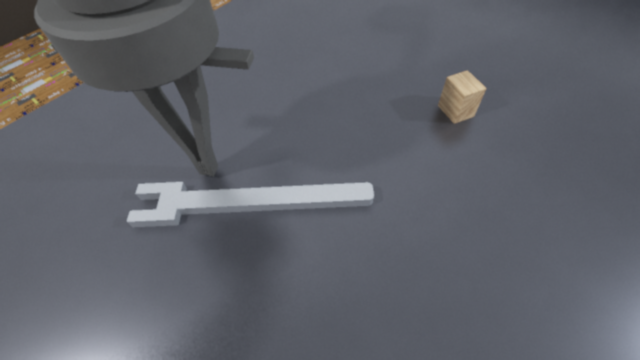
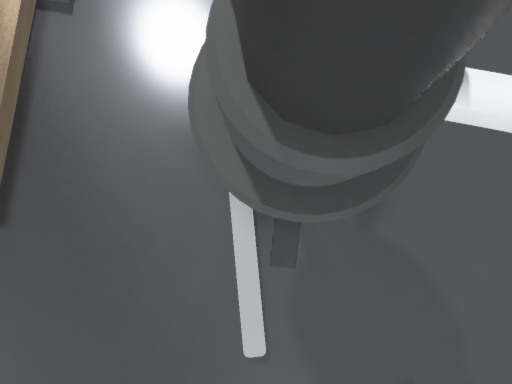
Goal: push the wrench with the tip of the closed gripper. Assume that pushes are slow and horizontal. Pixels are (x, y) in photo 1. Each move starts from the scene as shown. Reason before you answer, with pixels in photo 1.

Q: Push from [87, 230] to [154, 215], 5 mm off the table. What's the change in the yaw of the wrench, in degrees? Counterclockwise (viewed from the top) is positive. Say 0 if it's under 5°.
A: Center of mass: [242, 200]
Looking along the push, its line passes 3 mm left of the center of mass.
That leaves almost no lever to turn it.
Answer: 0

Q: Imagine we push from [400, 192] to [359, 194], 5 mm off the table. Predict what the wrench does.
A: Center of mass: [242, 200]
The line of the push goes through the center of mass.
That leaves almost no lever to turn it.
Answer: It slides along with almost no turn.

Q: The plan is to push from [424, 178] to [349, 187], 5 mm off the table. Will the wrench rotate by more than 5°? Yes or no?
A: Center of mass: [242, 200]
The line of the push goes through the center of mass.
That leaves almost no lever to turn it.
Answer: No

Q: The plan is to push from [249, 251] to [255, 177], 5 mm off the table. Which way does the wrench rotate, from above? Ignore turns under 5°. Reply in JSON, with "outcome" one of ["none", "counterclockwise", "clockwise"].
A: Center of mass: [242, 200]
Looking along the push, its line passes 9 mm right of the center of mass.
Pushing on the right turns it counterclockwise.
Answer: {"outcome": "counterclockwise"}

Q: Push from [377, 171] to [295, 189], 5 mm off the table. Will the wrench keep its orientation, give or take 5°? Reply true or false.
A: Center of mass: [242, 200]
The line of the push goes through the center of mass.
That leaves almost no lever to turn it.
Answer: true
